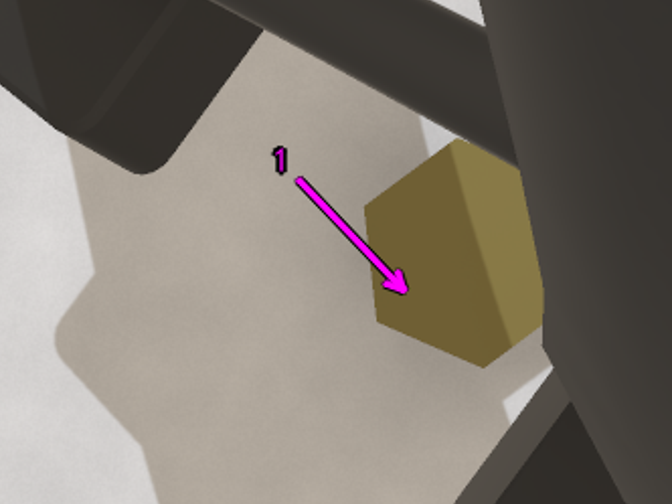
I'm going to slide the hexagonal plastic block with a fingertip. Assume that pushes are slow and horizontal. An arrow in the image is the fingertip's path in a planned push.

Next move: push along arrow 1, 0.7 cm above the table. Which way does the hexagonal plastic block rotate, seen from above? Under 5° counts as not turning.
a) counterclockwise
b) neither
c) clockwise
a
